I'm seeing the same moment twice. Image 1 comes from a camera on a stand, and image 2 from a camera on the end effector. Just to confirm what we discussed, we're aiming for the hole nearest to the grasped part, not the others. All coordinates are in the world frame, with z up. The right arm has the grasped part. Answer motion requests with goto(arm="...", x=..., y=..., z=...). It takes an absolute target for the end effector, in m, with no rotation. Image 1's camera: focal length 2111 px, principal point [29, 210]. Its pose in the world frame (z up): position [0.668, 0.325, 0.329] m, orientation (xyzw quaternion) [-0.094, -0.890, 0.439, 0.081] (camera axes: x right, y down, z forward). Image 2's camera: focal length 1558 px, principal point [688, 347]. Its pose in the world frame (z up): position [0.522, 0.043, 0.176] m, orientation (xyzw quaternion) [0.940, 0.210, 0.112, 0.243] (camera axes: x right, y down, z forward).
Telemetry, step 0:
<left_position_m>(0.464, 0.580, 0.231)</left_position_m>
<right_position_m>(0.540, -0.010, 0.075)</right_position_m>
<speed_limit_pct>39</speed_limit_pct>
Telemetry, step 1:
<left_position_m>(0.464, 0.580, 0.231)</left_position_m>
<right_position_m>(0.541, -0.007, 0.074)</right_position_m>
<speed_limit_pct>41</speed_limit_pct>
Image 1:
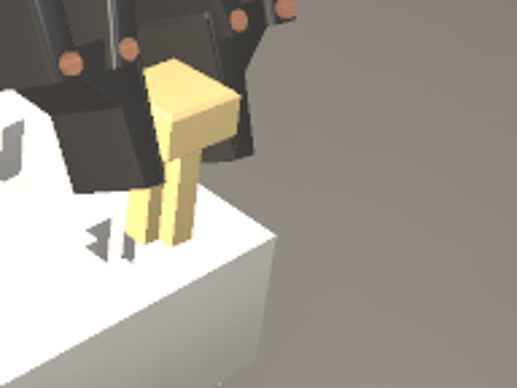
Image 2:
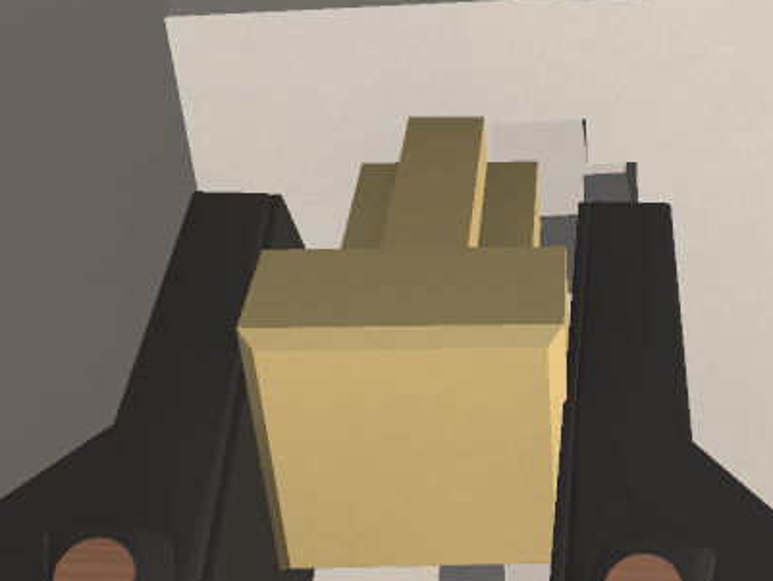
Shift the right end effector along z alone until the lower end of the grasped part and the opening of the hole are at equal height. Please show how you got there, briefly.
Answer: Now at (0.541, -0.007, 0.074)
Move by (0.000, 0.000, -0.002)
x: 0.541 + 0.000 = 0.541
y: -0.007 + 0.000 = -0.007
z: 0.074 - 0.002 = 0.072
Final answer: goto(arm="right", x=0.541, y=-0.007, z=0.072)
